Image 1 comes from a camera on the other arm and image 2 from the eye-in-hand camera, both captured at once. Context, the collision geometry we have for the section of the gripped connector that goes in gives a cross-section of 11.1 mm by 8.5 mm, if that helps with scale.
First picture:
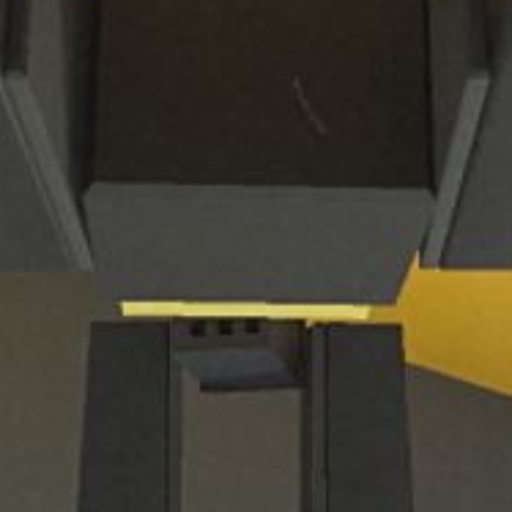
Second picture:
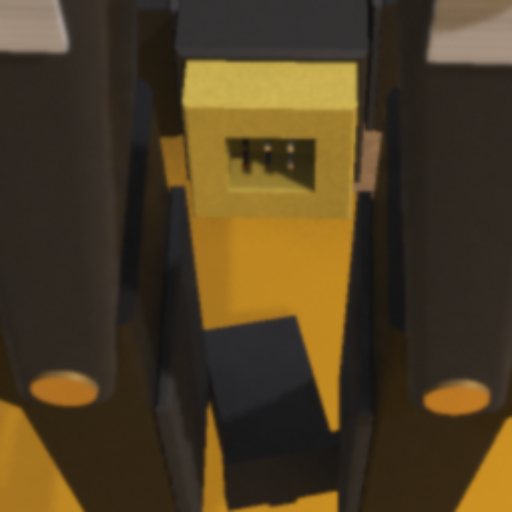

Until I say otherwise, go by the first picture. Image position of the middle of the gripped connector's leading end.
(220,314)

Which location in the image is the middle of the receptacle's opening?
(246,217)

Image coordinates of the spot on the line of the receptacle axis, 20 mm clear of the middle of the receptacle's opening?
(239,281)

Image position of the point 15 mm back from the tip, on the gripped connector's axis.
(248,346)

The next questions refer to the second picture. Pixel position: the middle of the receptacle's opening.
(270,165)

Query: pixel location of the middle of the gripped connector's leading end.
(248,345)

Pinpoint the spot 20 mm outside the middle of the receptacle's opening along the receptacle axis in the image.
(266,278)

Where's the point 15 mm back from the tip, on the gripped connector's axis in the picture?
(276,449)

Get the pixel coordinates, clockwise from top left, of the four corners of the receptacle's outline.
(224,137), (316,138), (315,192), (227,191)

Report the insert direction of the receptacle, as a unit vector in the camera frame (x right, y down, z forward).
[0.01, -0.82, 0.57]

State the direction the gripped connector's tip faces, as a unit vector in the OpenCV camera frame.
[-0.23, -0.81, 0.54]

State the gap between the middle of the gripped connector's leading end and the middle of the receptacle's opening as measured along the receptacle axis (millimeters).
30.9 mm

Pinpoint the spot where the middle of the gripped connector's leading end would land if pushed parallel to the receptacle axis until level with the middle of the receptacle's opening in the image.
(257,163)

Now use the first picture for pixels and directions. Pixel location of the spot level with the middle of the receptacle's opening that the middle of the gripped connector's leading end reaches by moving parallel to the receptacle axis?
(226,220)

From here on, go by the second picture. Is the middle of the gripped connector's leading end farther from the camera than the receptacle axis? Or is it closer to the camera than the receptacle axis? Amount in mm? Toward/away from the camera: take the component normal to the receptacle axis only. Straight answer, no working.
closer, 0.3 mm

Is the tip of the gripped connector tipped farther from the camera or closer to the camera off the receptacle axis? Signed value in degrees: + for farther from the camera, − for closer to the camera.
0

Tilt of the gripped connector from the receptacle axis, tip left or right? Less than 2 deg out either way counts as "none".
left

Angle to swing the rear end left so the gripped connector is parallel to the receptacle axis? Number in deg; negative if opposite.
14

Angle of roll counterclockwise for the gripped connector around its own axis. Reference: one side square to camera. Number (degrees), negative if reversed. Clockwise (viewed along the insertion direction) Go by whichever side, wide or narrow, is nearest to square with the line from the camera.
-9

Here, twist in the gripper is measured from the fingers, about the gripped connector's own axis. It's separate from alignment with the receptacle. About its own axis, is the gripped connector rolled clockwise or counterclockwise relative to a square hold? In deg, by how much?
0 deg

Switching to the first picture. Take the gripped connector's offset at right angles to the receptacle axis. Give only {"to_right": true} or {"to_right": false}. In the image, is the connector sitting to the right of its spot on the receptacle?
{"to_right": false}

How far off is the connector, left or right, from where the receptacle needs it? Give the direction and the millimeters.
1.7 mm left

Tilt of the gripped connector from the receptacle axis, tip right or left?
left

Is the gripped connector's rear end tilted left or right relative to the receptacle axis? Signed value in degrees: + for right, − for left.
14
